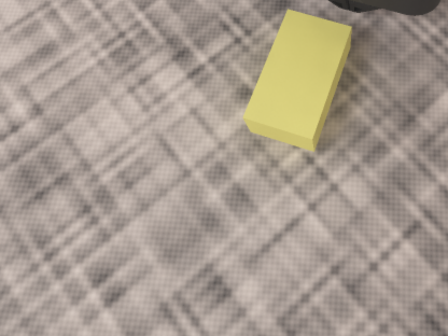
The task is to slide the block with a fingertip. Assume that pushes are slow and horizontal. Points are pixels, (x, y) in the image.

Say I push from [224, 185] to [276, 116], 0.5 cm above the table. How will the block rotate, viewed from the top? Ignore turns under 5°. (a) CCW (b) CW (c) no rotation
c

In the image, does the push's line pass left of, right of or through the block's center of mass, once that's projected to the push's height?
Through it

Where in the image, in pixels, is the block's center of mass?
[300, 79]

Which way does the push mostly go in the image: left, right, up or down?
up
